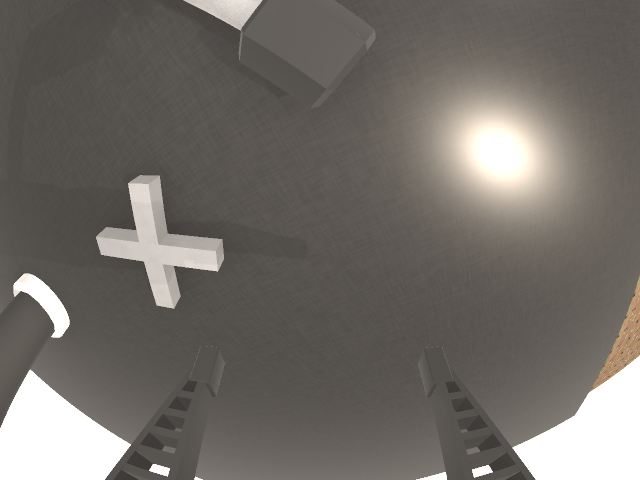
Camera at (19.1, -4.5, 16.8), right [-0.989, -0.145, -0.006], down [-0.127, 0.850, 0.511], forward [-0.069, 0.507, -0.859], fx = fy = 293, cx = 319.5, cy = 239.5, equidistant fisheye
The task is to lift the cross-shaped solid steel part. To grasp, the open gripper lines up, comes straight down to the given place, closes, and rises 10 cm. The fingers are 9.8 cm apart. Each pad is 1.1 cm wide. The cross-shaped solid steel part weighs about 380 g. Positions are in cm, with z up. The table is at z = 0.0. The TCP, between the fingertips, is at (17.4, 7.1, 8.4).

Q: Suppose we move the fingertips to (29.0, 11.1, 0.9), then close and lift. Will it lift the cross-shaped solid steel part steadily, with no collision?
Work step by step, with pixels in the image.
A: Open fingertips: (122, 285) and (225, 291)
Their height above the table: 0.9 cm
Way in: clear.
The fingers overlap it by 0.7 cm from their tips.
Width at the pads: 1.6 cm
Once gripped, the pads press on it head-on.
Weight: about 380 g
Center of mass: (155, 247), 3.8 cm horizontally from the middle of where it's gripped
The pads can hold that.
Answer: Yes
